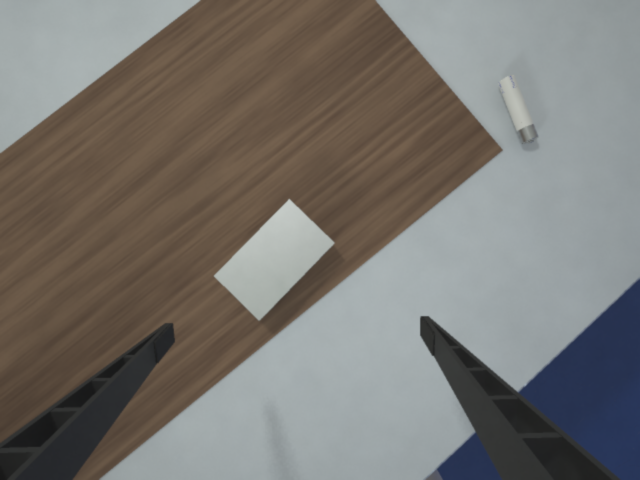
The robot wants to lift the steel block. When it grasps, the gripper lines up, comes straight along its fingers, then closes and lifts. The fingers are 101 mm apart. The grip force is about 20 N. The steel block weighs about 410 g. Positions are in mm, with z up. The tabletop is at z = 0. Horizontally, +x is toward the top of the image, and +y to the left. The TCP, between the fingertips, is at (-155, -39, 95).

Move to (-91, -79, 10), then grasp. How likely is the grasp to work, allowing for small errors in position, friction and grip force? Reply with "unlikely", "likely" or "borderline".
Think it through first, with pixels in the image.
Open fingertips: (288, 206) and (447, 202)
Their height above the table: 10 mm
Way in: a finger hits the steel block at (286, 215).
Answer: unlikely

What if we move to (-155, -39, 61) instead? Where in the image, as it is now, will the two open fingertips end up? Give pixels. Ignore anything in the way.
(197, 320) and (401, 315)

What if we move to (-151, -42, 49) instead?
(210, 309) and (401, 303)

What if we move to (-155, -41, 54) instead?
(207, 318) and (404, 313)

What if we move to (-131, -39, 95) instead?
(175, 274) and (419, 267)
